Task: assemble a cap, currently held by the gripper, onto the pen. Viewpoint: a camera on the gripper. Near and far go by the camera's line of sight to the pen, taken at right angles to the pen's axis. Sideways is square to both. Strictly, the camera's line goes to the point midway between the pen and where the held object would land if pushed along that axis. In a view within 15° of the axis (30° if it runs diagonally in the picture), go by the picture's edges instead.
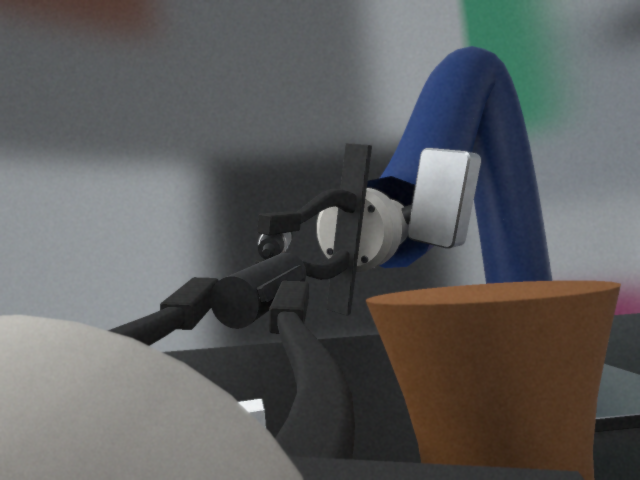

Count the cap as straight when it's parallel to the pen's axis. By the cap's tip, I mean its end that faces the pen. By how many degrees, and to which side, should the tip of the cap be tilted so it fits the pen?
14° to the left
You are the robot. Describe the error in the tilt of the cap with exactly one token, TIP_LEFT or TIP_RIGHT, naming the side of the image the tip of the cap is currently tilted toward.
TIP_RIGHT
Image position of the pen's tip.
(266, 252)
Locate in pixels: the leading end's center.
(287, 272)
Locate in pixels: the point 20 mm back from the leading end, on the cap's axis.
(268, 283)
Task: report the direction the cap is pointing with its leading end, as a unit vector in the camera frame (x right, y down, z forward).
[0.28, -0.13, 0.95]
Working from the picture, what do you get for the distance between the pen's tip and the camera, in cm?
19.1 cm
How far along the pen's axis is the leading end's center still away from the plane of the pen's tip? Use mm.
15 mm
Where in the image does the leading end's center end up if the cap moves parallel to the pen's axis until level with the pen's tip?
(291, 263)
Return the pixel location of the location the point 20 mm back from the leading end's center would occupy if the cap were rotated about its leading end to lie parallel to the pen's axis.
(281, 286)
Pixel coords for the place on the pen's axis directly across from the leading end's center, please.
(260, 260)
